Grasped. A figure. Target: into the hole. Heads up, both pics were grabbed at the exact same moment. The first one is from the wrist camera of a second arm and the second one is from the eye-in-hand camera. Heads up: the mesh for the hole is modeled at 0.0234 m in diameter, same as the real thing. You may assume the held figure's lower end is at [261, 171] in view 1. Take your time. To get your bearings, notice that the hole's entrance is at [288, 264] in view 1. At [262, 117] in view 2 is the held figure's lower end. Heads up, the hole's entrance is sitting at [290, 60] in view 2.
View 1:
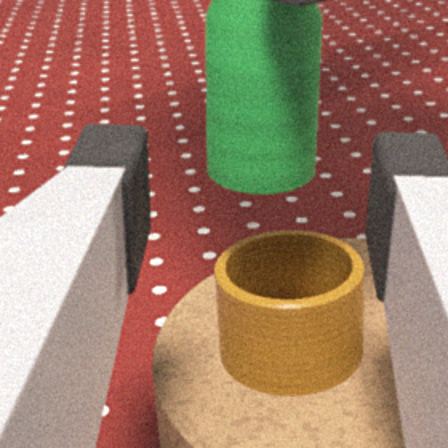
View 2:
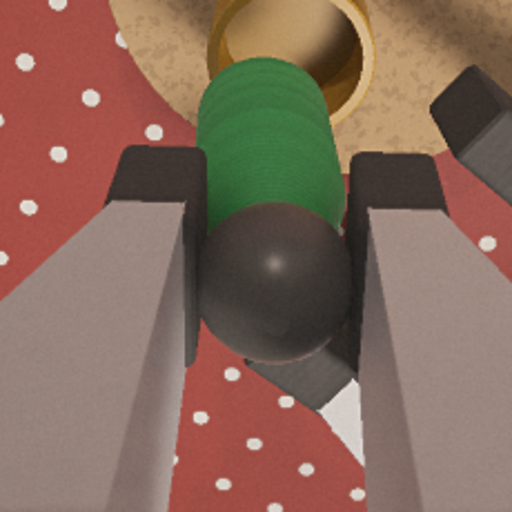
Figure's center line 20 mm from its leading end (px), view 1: [263, 62]
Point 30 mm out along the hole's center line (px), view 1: [284, 110]
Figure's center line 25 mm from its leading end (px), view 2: [267, 191]
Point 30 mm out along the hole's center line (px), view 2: [290, 136]
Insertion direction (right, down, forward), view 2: [0.02, -0.43, 0.90]
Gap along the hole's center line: 18.1 mm
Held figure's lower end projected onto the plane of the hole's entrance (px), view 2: [265, 74]
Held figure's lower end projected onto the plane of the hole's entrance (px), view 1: [264, 261]
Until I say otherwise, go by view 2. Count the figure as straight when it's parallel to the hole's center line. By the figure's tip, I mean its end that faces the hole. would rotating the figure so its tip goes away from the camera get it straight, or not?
no
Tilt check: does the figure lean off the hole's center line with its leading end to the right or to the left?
Left
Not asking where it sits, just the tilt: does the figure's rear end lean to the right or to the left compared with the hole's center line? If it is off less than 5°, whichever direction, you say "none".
none
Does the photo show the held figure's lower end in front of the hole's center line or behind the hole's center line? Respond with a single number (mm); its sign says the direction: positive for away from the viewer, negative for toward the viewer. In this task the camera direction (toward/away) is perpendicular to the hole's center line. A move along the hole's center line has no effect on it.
2.5
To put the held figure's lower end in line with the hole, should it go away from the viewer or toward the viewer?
Toward
